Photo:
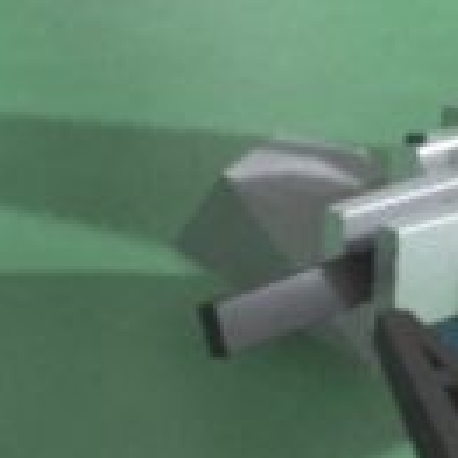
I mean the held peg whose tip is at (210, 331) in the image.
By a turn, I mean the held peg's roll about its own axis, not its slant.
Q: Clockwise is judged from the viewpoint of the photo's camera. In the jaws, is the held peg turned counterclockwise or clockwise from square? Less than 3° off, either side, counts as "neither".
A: counterclockwise

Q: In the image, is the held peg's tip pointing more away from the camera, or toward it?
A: toward
